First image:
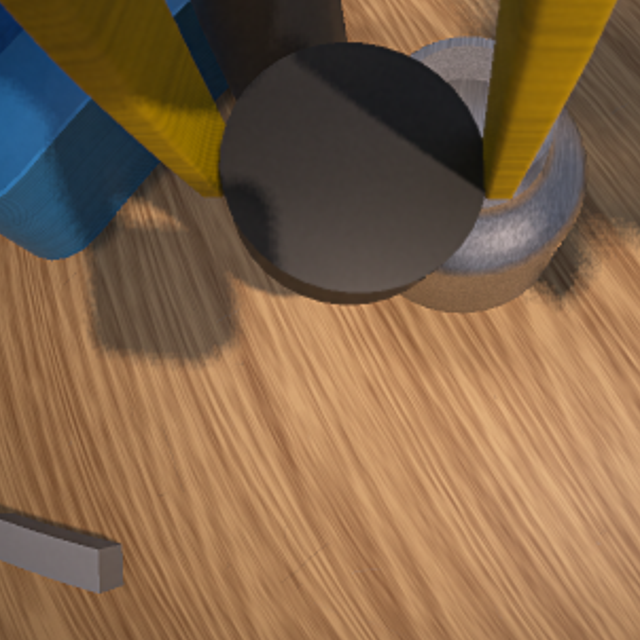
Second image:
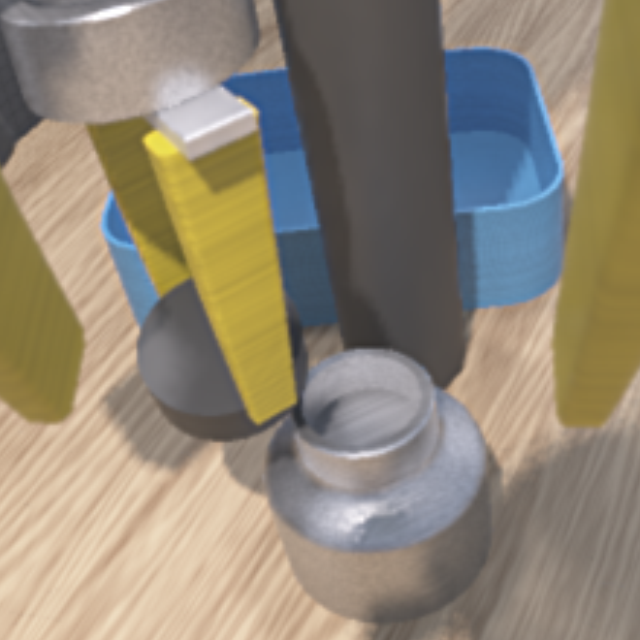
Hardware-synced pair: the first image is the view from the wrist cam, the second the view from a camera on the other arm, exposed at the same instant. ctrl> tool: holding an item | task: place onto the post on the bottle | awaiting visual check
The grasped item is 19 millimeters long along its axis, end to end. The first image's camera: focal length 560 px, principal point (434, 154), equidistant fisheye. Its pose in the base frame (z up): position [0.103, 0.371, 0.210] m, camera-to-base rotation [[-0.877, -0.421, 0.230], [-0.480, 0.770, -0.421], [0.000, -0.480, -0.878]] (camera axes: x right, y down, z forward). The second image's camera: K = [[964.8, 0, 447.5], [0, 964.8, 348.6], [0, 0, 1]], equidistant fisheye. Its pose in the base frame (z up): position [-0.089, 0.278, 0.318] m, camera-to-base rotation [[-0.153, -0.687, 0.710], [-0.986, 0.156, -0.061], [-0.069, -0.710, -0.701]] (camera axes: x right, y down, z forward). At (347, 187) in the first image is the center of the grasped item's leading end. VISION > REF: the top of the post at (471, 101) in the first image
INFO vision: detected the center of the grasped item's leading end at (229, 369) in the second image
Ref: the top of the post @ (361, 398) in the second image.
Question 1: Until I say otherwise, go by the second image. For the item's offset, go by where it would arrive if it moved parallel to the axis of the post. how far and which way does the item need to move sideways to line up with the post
40.9 mm right
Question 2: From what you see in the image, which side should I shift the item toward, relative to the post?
The right
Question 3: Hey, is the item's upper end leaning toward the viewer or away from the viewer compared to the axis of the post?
toward
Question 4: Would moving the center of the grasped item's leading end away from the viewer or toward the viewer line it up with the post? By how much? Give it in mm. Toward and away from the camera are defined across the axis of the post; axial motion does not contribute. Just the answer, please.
17.4 mm toward
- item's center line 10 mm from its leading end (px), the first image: (352, 172)
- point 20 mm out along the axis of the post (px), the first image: (476, 57)
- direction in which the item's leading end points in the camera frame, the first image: [-0.24, 0.38, 0.89]
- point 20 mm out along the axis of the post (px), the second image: (352, 356)
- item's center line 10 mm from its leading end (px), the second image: (223, 354)
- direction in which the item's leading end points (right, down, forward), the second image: [-0.01, 0.52, 0.86]
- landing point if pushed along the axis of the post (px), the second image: (237, 393)
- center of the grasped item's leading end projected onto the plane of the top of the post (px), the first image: (354, 208)
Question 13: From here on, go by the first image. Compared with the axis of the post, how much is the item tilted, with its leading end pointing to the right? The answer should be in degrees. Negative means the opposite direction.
-14
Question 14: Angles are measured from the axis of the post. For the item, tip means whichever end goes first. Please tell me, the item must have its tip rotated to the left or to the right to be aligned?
To the right.
